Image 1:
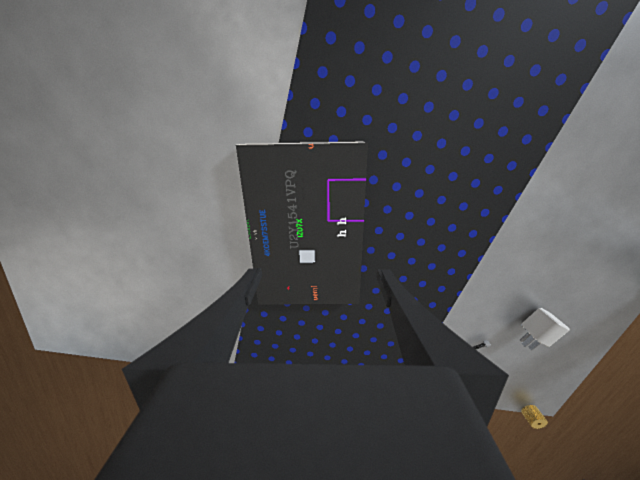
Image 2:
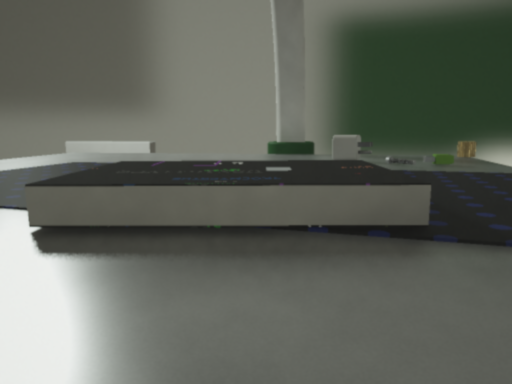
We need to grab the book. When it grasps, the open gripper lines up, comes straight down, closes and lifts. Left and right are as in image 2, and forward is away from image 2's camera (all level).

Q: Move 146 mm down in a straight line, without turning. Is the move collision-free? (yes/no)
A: no
